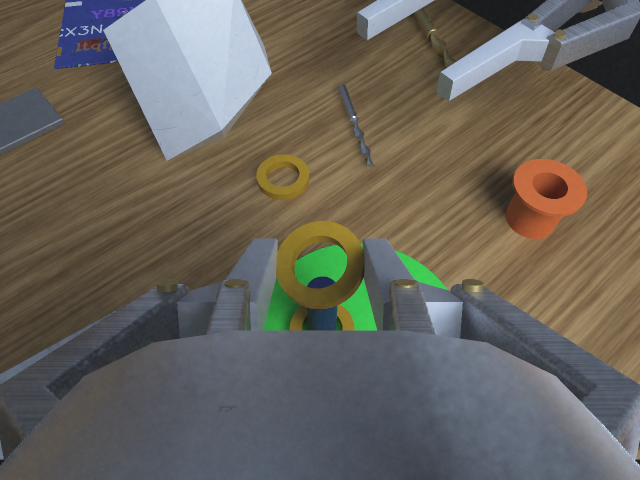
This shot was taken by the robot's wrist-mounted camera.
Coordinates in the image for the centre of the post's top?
(322, 290)
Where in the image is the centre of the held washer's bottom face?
(321, 266)
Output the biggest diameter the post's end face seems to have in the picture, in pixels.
32 px
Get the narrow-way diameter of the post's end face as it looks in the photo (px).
29 px
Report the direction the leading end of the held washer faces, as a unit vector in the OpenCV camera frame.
[0.18, 0.41, 0.89]
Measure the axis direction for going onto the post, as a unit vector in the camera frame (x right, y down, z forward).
[0.00, 0.55, 0.84]
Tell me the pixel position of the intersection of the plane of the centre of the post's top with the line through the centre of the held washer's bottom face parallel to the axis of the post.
(321, 305)
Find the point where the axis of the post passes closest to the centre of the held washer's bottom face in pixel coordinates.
(322, 251)
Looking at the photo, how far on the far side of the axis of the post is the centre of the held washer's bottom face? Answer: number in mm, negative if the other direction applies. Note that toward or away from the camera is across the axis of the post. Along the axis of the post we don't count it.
-6.0
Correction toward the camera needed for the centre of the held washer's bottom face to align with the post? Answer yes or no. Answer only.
no
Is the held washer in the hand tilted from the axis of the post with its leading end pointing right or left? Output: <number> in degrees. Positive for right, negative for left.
10
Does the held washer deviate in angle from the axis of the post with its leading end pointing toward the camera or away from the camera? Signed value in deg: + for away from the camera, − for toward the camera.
9
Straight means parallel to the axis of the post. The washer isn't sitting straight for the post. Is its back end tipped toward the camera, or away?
Toward
